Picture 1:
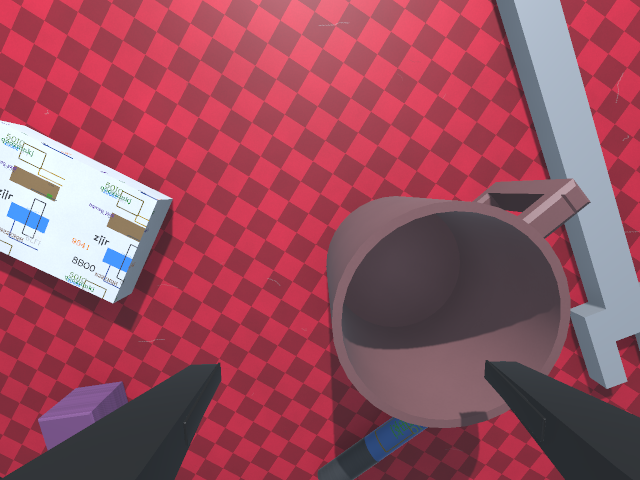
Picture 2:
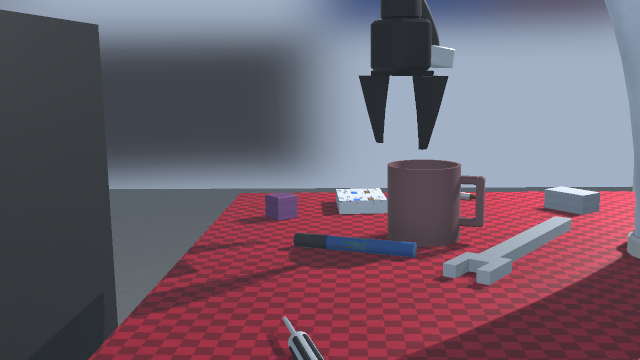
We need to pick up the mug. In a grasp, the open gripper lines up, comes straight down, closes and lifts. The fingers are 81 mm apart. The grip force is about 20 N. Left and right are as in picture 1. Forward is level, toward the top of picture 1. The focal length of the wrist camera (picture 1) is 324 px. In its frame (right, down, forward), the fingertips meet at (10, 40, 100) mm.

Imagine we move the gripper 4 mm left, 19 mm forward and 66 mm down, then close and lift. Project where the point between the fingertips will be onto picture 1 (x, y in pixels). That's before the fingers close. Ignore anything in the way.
(332, 261)

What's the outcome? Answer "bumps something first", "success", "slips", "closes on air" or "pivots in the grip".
success
